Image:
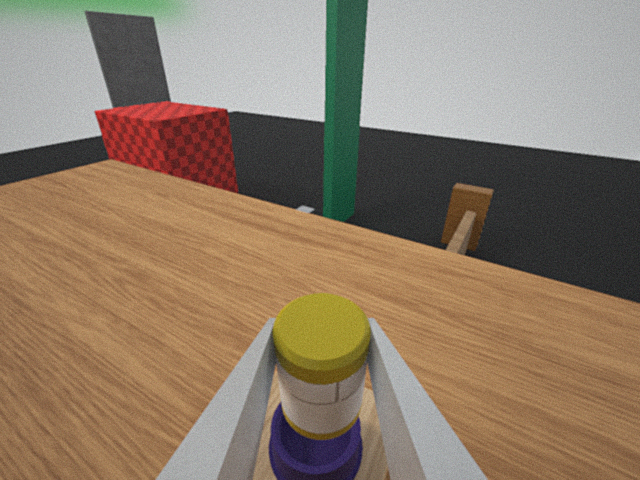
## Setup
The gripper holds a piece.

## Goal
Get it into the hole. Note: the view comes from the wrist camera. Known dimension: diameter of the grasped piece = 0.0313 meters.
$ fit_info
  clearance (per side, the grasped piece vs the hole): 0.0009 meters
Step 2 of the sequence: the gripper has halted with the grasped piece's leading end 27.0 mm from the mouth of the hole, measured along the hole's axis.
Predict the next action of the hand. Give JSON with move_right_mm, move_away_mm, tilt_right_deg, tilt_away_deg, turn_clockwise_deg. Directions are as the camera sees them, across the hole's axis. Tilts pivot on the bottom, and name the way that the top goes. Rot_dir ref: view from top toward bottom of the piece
{"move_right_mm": -2.4, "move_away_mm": 6.4, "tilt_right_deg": 1, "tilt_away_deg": 4, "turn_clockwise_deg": 0}
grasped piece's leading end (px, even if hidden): [321, 400]
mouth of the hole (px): [315, 424]
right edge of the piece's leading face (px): [356, 400]
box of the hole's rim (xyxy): [279, 391, 352, 463]
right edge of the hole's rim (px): [352, 424]
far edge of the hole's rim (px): [316, 391]
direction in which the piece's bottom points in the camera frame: [0.00, 0.82, 0.58]
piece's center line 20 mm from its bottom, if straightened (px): [322, 366]
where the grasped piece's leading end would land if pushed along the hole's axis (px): [321, 438]
